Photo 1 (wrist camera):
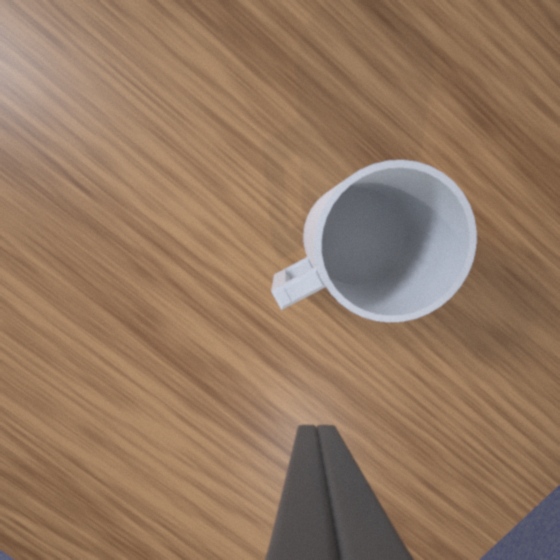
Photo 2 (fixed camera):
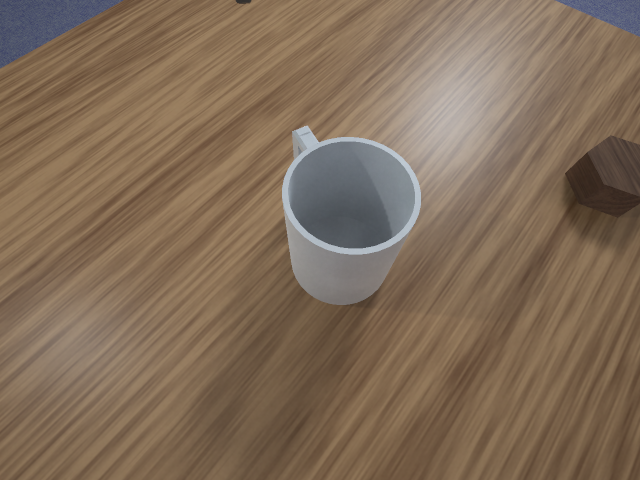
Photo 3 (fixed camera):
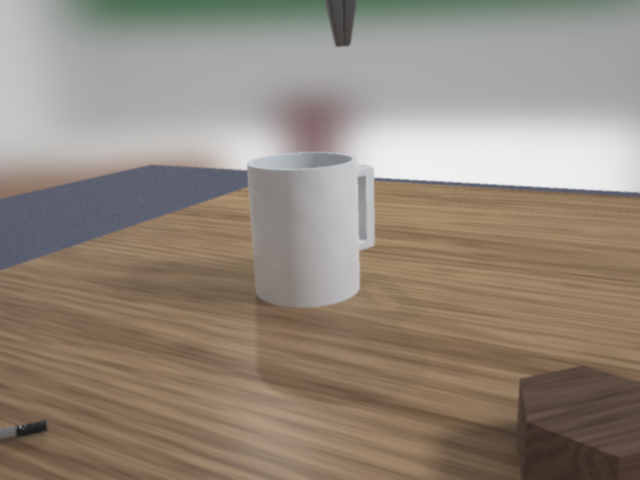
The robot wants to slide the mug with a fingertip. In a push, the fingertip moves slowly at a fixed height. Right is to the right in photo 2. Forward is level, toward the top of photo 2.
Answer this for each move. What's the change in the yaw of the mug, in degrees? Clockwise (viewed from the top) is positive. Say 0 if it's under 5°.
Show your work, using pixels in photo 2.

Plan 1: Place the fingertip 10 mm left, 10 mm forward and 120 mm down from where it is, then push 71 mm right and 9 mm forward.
Center of mass: [339, 227]
Path: [259, 156] to [353, 148]
Looking along the push, its line passes 57 mm left of the center of mass.
Pushing on the left turns it clockwise.
Answer: 39
